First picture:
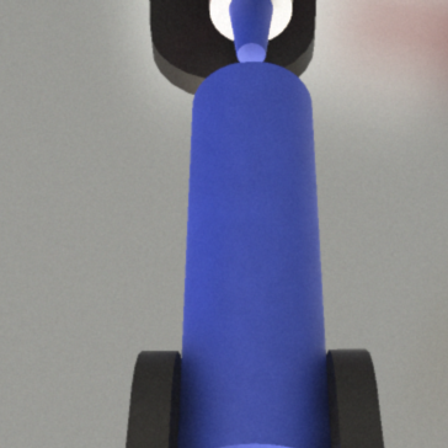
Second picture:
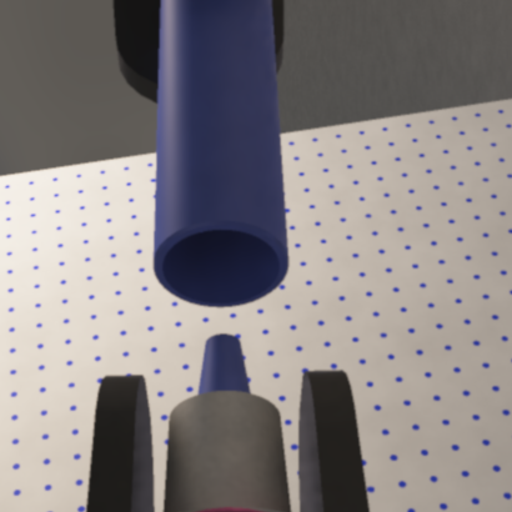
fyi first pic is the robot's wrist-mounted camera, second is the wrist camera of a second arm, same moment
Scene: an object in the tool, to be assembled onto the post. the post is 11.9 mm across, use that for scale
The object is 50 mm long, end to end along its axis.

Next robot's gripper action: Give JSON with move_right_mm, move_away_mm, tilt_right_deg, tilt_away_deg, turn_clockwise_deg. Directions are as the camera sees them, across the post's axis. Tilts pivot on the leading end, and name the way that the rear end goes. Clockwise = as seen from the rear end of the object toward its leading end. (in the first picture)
{"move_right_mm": 0.0, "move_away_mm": 0.0, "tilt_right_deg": 0, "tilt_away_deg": 0, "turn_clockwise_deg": 0}
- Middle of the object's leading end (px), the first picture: (252, 108)
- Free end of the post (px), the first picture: (251, 54)
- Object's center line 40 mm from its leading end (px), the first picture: (253, 390)
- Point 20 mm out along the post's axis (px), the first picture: (252, 170)
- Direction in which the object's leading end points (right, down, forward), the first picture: [0.01, -0.83, 0.56]
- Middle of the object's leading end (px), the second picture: (221, 268)
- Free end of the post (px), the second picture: (223, 343)
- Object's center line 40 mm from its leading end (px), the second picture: (216, 25)
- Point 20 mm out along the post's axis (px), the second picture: (219, 196)
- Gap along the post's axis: 10 mm
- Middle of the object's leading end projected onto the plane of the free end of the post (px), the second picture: (222, 343)
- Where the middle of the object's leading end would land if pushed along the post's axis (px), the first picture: (251, 54)
